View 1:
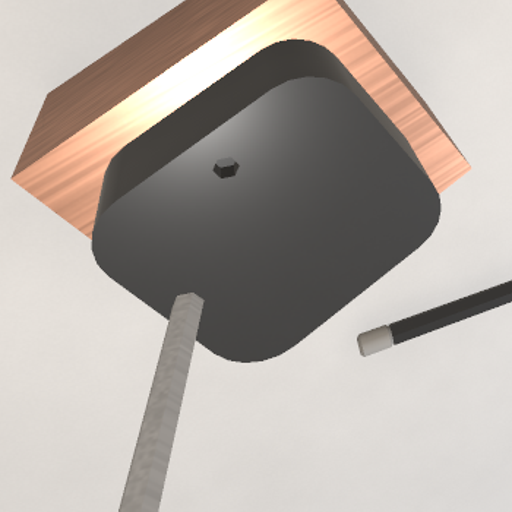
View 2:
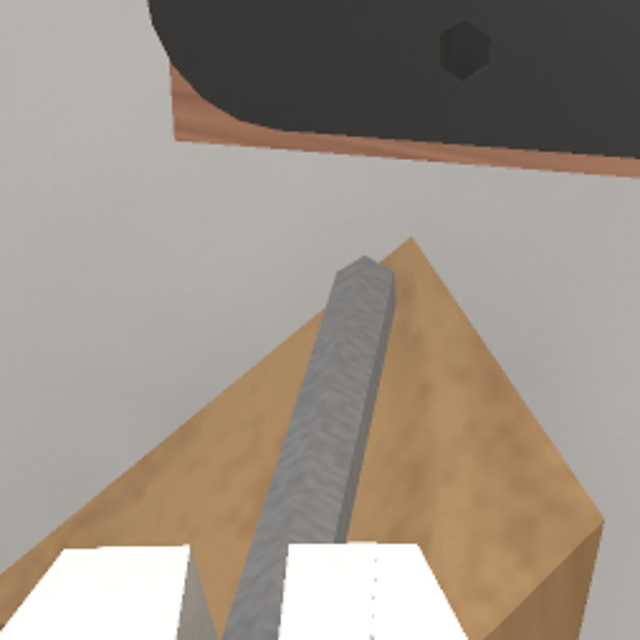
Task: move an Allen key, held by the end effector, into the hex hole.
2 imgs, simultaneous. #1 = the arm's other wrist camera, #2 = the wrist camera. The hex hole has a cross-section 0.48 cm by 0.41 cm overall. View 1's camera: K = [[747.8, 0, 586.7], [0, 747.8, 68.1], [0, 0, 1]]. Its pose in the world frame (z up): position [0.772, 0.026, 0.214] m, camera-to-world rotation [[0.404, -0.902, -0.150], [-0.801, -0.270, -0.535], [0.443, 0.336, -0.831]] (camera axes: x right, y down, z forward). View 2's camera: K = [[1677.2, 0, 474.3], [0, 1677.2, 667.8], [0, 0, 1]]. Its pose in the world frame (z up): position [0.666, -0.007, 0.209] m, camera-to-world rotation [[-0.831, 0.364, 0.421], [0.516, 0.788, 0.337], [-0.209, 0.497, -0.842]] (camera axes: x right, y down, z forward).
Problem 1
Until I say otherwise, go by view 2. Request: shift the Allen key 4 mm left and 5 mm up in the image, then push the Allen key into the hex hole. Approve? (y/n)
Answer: No. Tilt the Allen key's back end 10° left, pivoting on its tip. Turn it 3° clockwise, as seen from its back end. Then make that move, and guide it straight in.
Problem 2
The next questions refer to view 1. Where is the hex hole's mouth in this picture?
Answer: (226,167)
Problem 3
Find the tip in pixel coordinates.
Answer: (188,302)
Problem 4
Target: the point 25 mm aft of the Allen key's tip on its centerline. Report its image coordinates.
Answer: (150,461)
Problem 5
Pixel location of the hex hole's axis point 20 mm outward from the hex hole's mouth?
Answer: (231,220)
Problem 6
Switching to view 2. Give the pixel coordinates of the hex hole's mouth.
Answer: (464,51)
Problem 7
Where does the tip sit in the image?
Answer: (367,286)
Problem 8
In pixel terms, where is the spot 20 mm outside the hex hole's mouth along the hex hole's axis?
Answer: (404,104)
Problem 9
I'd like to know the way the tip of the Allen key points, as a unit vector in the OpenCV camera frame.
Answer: [0.03, -0.53, 0.85]
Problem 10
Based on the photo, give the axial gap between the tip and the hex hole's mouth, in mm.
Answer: 44 mm
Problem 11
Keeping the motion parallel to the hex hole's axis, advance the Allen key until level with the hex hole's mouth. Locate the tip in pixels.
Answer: (508,122)
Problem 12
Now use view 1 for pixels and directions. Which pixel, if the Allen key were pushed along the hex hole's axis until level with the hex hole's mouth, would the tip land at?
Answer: (188,162)
